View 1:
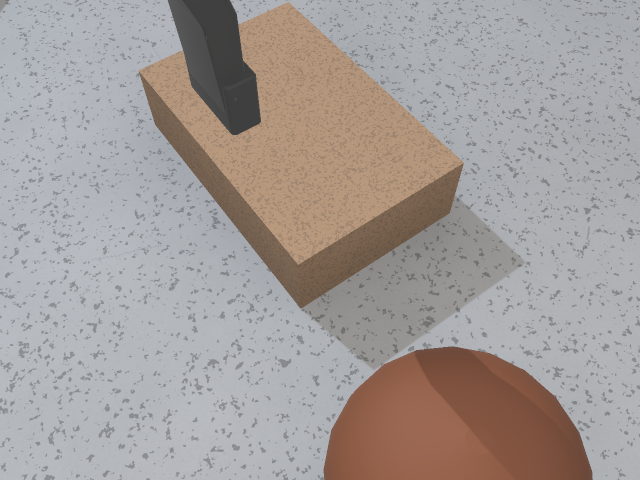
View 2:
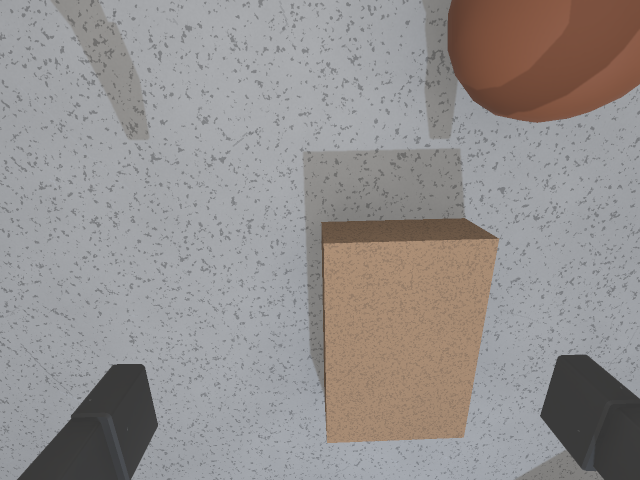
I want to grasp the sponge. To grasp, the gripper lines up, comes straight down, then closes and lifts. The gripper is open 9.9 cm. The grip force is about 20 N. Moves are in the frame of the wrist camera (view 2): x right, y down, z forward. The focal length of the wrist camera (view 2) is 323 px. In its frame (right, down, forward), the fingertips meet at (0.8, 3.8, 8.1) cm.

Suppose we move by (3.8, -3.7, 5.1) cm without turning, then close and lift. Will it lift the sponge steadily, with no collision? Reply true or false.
true
